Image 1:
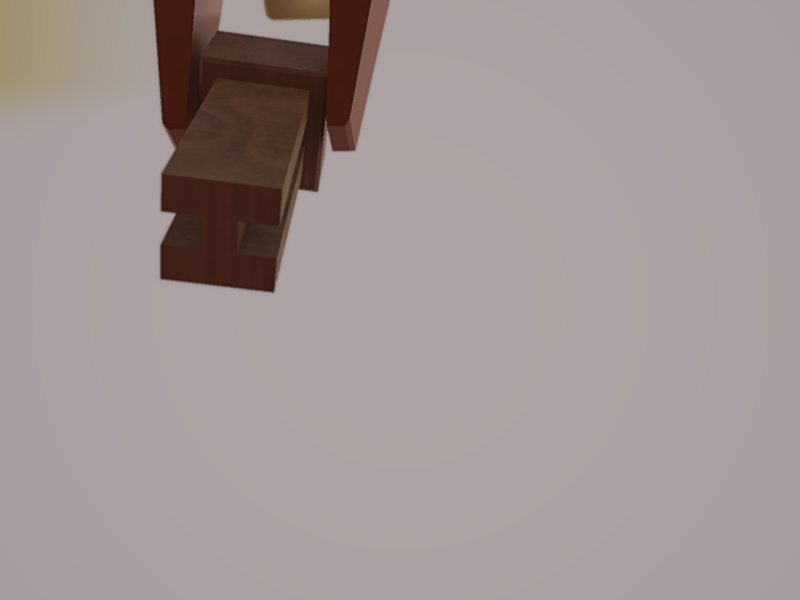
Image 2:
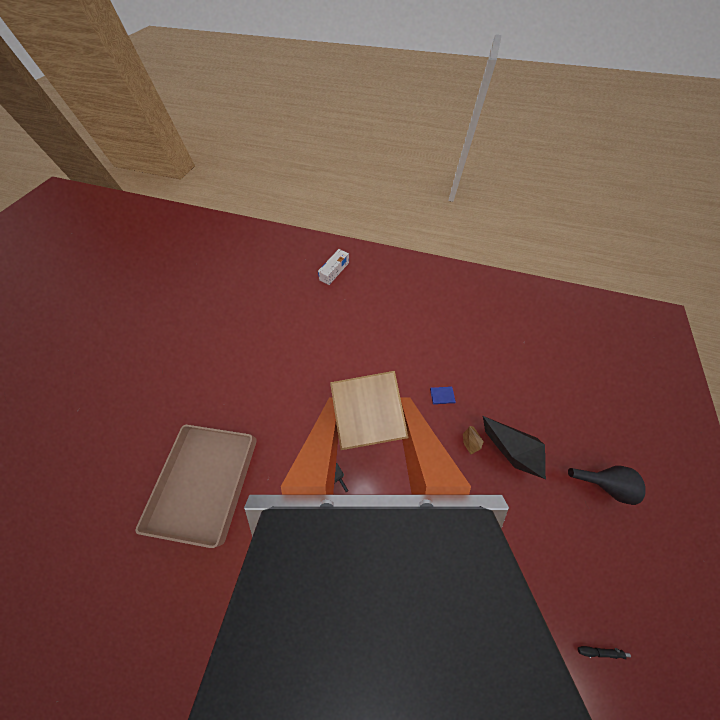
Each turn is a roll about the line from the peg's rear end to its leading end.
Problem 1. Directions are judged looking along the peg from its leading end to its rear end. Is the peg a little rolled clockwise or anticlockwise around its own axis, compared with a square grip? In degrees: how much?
Clockwise, 10°
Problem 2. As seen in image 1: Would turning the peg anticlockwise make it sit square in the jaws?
Yes
